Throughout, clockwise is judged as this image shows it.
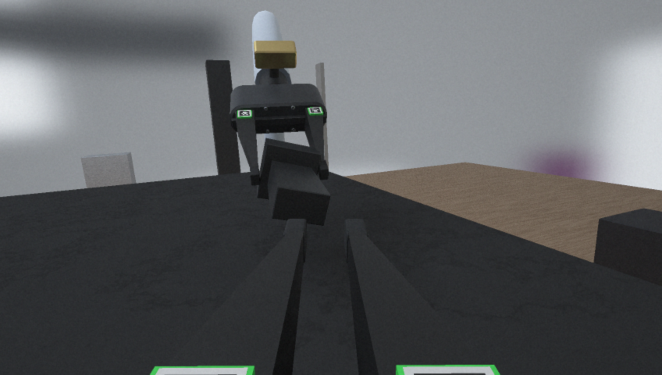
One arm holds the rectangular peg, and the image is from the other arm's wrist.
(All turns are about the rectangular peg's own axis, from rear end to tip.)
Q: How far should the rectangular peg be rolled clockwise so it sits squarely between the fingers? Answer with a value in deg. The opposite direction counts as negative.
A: -14.8
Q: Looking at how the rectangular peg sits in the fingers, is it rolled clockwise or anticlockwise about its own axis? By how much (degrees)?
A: 14.8 degrees clockwise
